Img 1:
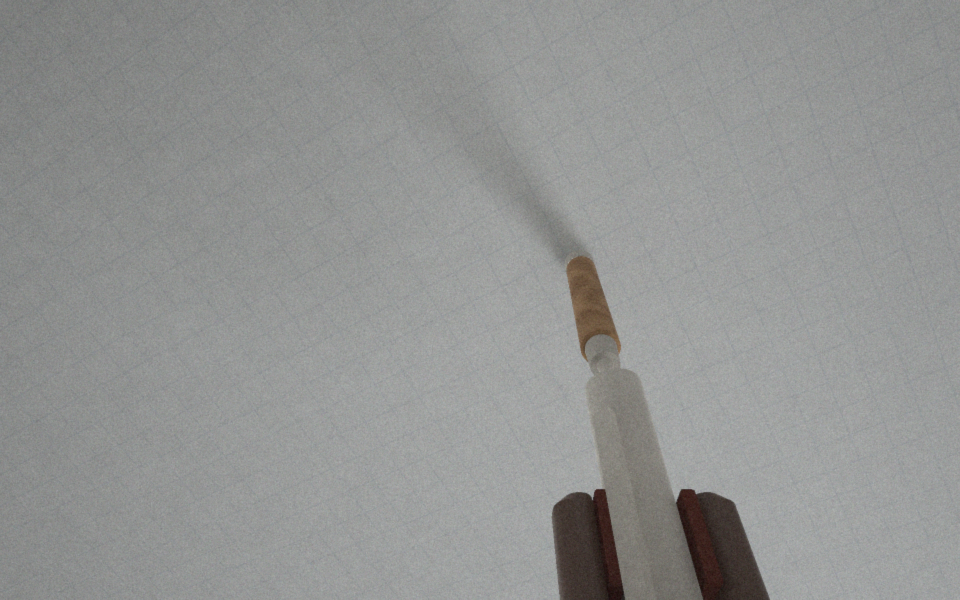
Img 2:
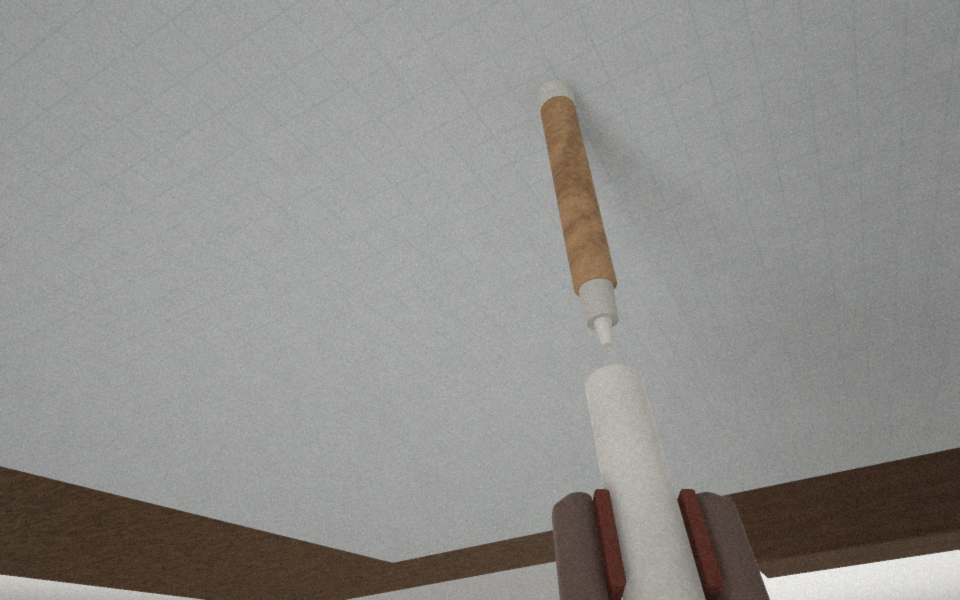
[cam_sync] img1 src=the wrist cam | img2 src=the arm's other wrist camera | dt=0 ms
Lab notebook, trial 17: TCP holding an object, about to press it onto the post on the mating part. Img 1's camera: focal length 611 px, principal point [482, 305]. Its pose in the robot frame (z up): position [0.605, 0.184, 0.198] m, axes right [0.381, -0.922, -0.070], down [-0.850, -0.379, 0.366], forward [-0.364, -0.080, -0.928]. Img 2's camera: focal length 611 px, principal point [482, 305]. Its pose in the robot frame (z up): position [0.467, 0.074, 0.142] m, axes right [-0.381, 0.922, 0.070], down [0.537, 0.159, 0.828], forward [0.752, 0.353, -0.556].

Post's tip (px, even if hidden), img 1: [608, 377]
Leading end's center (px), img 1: [613, 387]
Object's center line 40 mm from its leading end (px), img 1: [657, 583]
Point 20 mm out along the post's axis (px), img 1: [621, 429]
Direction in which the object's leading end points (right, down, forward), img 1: [0.00, -0.63, 0.78]
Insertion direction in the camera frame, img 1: [0.07, -0.37, 0.93]
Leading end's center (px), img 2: [613, 383]
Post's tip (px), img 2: [607, 345]
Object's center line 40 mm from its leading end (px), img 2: [659, 579]
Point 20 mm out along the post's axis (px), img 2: [627, 438]
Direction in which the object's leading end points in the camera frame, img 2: [0.00, -0.63, 0.78]
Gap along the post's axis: 7.8 mm
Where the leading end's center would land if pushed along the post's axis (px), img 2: [606, 349]
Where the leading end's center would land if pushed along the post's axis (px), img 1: [608, 369]
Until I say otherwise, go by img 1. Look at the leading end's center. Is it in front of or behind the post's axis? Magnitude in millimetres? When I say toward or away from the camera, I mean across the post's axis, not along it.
In front, 1.9 mm
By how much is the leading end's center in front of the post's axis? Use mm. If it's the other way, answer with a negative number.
1.9
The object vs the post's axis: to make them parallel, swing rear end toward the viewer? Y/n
Yes
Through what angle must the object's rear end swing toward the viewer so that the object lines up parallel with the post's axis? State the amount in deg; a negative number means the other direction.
18
